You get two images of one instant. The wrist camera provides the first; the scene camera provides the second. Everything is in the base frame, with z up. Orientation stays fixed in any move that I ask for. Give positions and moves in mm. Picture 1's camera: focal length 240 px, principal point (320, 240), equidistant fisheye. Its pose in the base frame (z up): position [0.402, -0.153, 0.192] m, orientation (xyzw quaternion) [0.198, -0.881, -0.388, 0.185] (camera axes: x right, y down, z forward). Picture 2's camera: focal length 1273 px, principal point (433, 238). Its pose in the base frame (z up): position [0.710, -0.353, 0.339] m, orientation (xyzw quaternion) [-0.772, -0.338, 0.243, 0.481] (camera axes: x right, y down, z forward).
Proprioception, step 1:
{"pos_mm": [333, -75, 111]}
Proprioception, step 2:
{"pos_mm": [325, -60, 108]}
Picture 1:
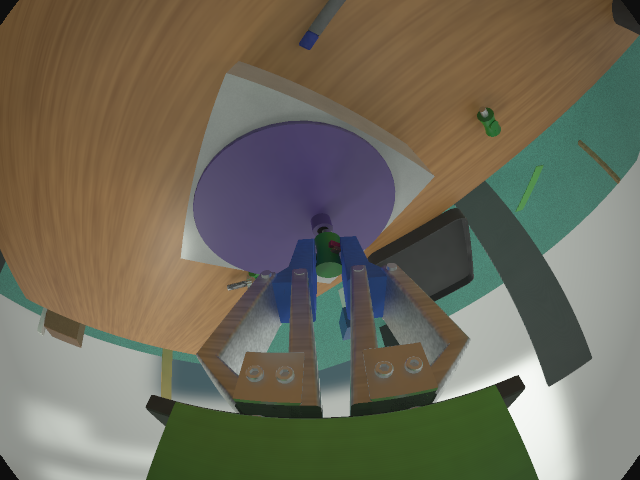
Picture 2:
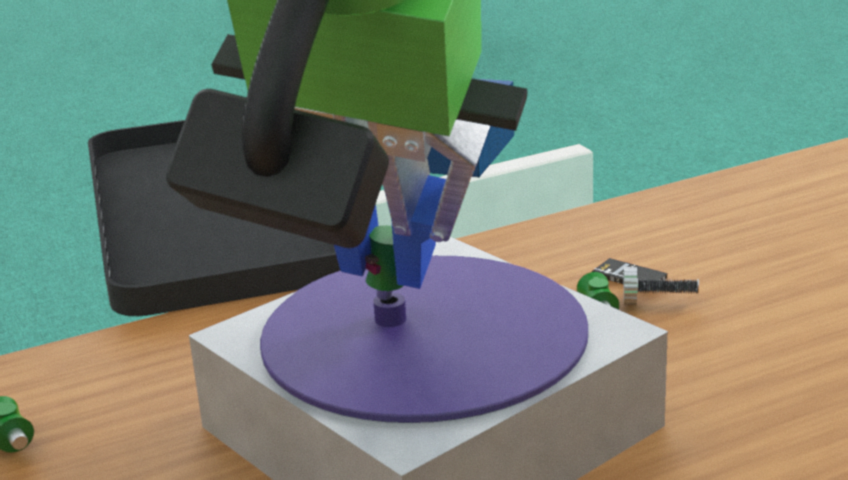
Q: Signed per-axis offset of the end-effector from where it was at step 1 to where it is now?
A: [-8, 15, -3]
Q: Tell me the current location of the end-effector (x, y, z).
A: [325, -60, 108]
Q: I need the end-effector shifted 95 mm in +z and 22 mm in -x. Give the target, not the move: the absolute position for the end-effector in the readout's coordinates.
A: [303, -60, 203]
